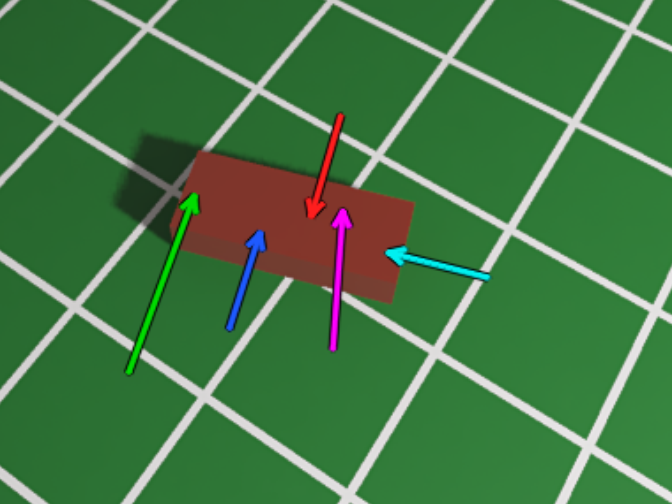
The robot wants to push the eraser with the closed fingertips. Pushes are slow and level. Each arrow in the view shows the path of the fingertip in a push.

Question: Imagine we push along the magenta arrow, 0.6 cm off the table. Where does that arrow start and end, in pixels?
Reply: From (333, 348) to (342, 211)

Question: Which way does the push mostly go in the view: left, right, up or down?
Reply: up

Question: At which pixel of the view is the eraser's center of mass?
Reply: (293, 225)

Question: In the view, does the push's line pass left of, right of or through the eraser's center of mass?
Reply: Right of it

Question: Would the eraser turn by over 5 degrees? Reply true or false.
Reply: true
